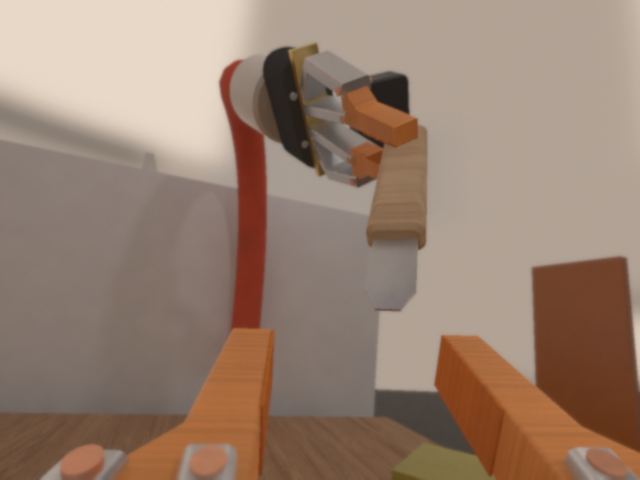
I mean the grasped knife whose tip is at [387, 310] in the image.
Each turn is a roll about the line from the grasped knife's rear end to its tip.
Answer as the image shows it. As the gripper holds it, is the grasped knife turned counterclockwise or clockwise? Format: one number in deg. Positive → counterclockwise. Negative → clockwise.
+1
